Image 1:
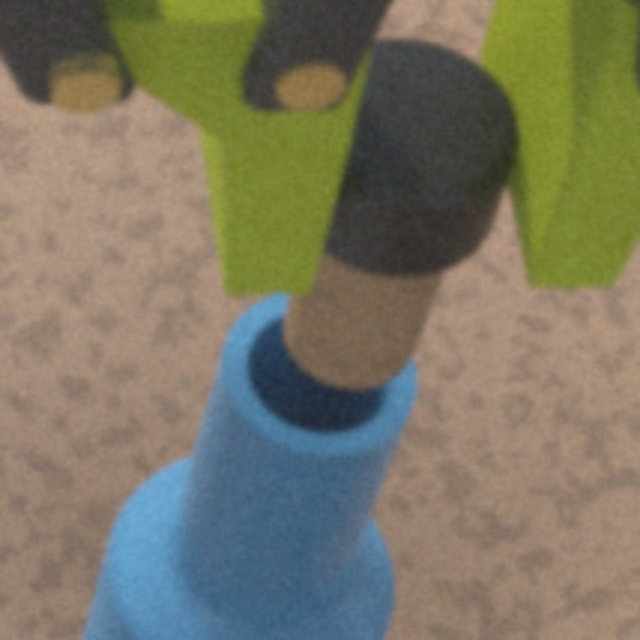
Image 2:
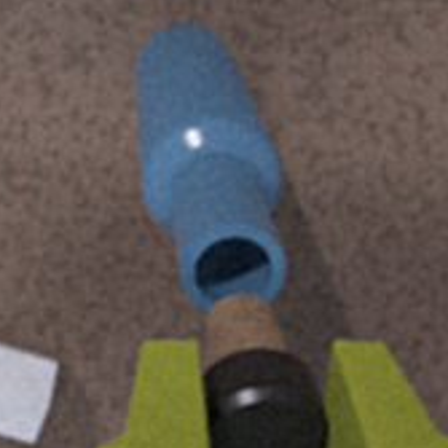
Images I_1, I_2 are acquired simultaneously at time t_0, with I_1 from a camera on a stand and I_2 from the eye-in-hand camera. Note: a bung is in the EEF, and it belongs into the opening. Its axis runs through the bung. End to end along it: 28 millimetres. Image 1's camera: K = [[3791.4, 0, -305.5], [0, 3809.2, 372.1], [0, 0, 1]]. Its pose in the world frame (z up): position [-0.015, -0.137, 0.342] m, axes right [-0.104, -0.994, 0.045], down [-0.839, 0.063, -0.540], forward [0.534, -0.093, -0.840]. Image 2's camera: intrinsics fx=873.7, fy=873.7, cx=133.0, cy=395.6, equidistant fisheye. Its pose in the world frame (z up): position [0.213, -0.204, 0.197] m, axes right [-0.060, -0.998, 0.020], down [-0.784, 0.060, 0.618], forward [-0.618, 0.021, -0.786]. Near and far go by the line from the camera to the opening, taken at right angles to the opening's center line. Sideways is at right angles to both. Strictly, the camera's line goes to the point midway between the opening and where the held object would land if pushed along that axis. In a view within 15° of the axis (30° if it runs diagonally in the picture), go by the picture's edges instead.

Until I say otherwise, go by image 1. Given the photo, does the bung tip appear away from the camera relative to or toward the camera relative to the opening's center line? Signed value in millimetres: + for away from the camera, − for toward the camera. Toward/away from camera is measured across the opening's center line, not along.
-2.8
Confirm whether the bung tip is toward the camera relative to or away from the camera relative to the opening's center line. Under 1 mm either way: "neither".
toward
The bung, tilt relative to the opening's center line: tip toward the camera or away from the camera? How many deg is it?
toward, 1.5°
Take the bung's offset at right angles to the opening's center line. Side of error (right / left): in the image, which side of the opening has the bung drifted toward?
Right
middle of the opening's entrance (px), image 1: (319, 371)
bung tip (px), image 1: (349, 333)
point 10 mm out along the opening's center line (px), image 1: (342, 303)
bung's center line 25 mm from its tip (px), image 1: (405, 137)
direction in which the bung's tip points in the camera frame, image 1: [-0.02, 0.57, 0.82]
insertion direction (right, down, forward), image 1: [-0.04, 0.54, 0.84]
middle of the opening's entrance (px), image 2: (233, 271)
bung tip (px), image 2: (241, 325)
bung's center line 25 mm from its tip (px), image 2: (261, 433)
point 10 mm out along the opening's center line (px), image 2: (241, 306)
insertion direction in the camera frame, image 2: [-0.02, -0.62, 0.79]
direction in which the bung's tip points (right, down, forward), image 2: [0.00, -0.59, 0.81]
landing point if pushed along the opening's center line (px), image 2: (232, 288)
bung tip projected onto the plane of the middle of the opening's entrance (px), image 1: (325, 403)
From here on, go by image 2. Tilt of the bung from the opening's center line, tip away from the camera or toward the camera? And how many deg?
away, 2.4°
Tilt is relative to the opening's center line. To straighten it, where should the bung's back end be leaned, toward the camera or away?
It should be leaned away from the camera.
